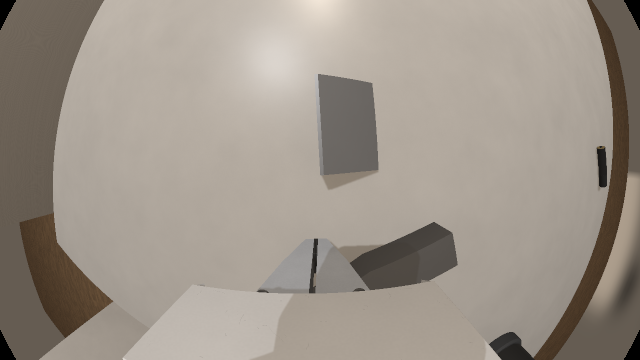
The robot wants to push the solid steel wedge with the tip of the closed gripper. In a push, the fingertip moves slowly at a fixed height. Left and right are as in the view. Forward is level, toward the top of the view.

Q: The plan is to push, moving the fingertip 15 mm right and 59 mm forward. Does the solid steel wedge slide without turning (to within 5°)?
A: Yes
